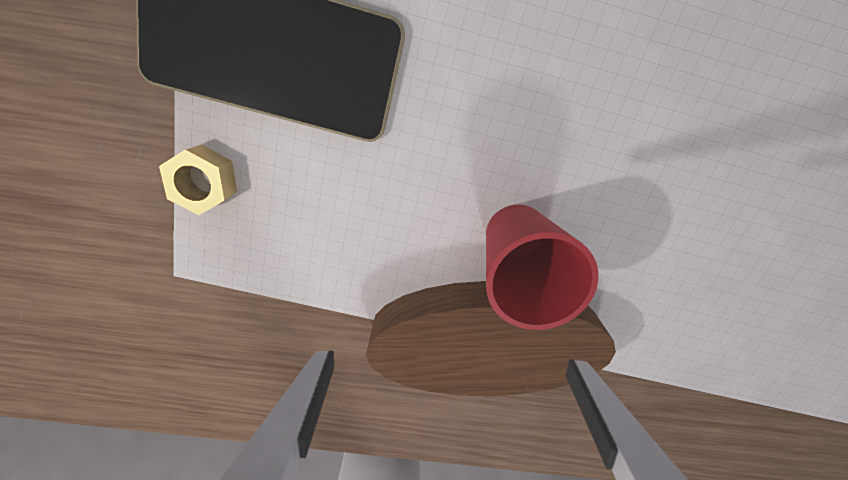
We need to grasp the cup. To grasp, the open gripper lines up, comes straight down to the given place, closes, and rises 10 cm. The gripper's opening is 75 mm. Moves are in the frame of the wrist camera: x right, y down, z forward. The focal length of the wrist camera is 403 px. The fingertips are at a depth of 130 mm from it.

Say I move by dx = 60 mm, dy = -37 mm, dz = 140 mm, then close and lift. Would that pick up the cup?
Yes

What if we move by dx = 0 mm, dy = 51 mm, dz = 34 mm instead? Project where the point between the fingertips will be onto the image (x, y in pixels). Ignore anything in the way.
[445, 463]

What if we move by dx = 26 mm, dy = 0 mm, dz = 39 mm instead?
[507, 334]

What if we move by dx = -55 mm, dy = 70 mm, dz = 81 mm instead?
[335, 449]

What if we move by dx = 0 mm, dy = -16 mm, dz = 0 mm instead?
[450, 311]

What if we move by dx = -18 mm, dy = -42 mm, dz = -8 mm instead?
[392, 233]

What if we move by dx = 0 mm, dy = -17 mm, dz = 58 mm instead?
[442, 287]

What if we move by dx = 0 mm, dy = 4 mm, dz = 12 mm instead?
[448, 363]
